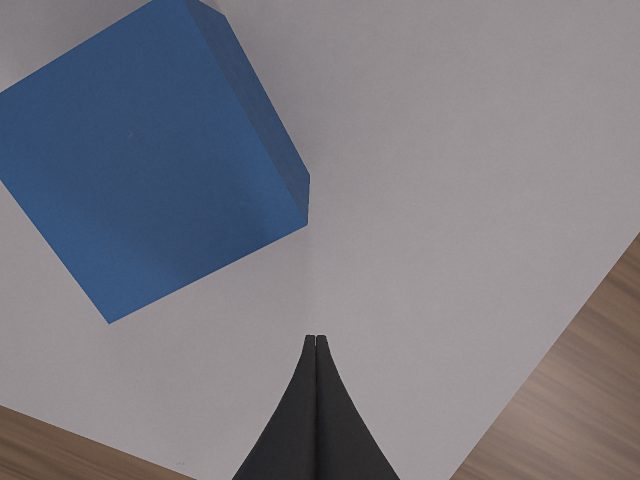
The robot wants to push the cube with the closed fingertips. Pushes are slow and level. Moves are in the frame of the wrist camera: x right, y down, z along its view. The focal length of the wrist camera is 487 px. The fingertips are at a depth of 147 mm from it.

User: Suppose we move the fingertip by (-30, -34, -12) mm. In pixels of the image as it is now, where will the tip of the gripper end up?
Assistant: (204, 229)

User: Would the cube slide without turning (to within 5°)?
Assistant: Yes.

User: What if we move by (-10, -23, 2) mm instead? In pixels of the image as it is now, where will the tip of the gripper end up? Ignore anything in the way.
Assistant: (282, 267)

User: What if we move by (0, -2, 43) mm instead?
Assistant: (316, 314)

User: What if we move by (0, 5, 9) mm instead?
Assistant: (315, 352)

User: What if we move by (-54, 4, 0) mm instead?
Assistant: (135, 357)

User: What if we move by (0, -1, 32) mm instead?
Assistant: (316, 323)

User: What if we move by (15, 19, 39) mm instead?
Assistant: (356, 372)

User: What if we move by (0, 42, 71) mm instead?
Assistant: (316, 404)

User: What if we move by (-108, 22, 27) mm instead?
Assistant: (13, 390)
